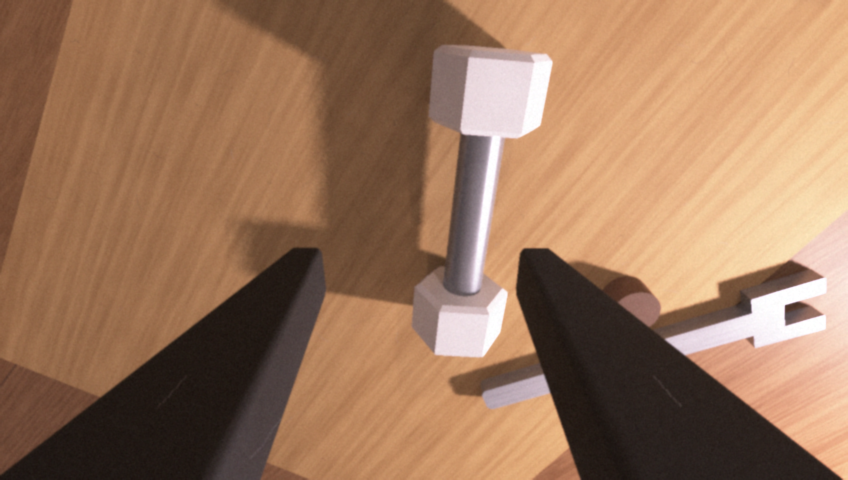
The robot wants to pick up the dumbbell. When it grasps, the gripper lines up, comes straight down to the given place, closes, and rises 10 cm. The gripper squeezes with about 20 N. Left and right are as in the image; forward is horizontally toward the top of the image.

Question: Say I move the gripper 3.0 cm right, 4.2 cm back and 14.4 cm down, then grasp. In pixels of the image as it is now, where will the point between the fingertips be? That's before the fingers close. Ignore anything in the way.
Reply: [471, 208]

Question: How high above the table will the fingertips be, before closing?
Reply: 2.0 cm

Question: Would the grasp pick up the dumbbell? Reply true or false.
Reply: true

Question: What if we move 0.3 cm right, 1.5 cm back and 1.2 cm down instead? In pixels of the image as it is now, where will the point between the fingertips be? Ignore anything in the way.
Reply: [431, 293]

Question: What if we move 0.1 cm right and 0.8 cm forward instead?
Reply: [426, 241]

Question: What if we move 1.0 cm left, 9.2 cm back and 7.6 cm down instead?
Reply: [401, 352]
